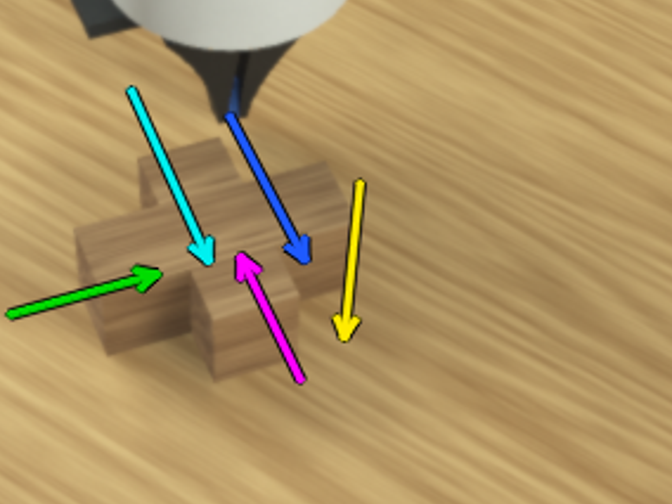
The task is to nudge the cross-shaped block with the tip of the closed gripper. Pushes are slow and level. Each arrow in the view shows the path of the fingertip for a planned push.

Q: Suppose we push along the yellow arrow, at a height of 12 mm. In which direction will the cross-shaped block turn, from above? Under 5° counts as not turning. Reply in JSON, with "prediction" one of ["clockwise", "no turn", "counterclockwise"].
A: {"prediction": "clockwise"}
